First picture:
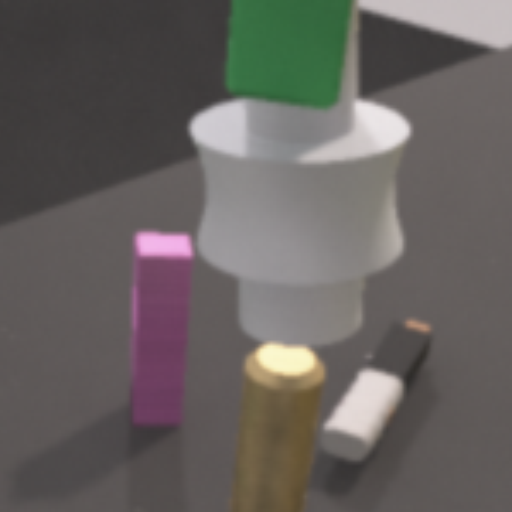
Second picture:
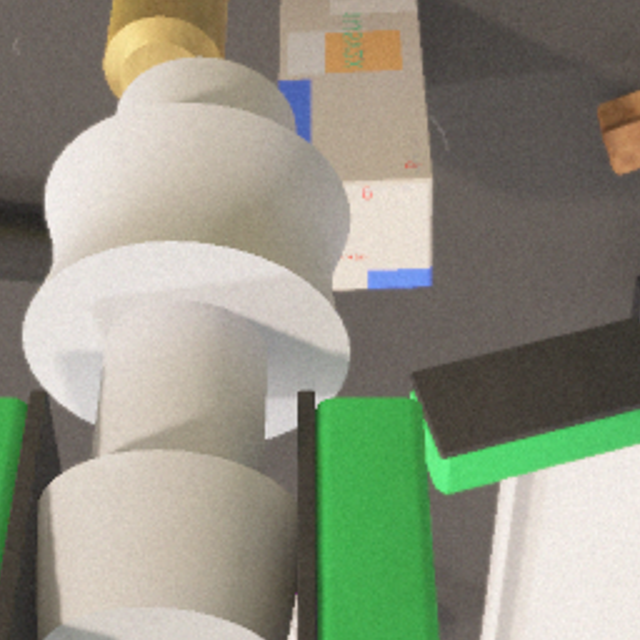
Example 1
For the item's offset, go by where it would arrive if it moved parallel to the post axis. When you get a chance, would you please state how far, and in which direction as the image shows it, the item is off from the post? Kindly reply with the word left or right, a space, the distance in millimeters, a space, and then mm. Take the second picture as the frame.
right 5 mm
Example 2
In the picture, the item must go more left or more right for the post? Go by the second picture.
More left
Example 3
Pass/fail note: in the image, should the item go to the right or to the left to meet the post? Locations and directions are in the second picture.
To the left
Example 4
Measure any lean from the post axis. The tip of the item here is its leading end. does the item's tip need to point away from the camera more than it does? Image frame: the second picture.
yes
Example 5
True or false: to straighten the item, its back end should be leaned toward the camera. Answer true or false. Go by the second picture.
true
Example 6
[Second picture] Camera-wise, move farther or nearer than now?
Farther
